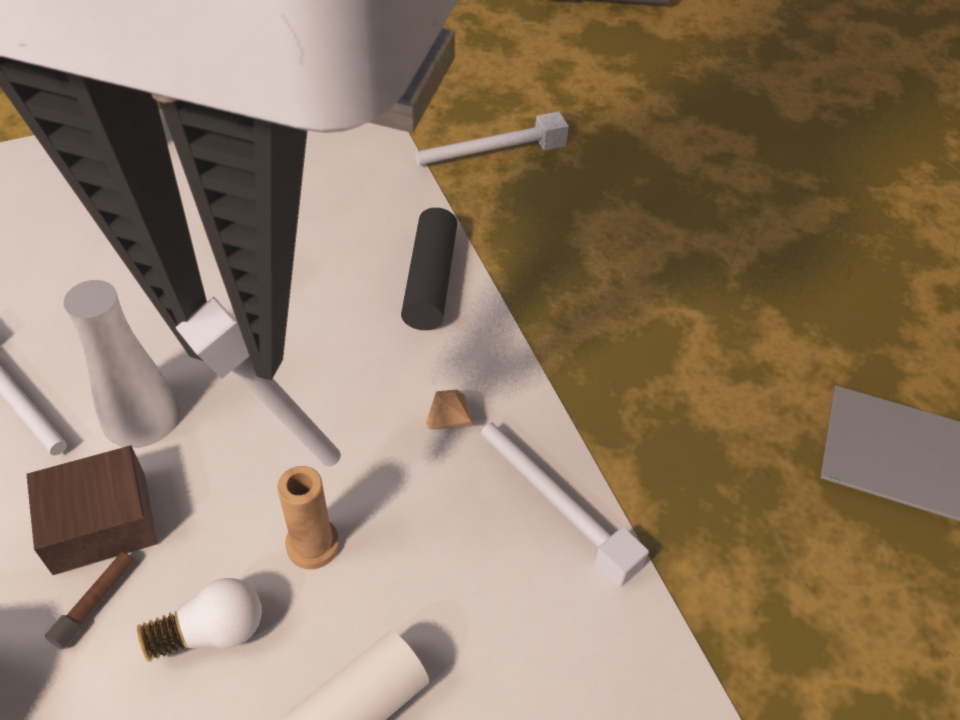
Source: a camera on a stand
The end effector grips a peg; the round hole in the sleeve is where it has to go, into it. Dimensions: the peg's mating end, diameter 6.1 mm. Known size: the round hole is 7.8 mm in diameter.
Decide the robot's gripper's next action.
Swing the peg's top 19.2 degrees right, pivoting on its lower end. Move the peg 10 mm left. Then push it straight in.
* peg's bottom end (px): [331, 456]
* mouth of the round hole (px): [299, 484]
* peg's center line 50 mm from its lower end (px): [249, 370]
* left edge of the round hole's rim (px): [286, 486]
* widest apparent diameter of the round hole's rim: 27 px
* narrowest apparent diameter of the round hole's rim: 22 px
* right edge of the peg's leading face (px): [340, 453]
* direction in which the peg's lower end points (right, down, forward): [0.28, 0.51, 0.81]
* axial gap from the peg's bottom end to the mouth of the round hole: 10 mm
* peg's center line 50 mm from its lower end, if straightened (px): [313, 349]
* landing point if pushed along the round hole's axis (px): [334, 475]
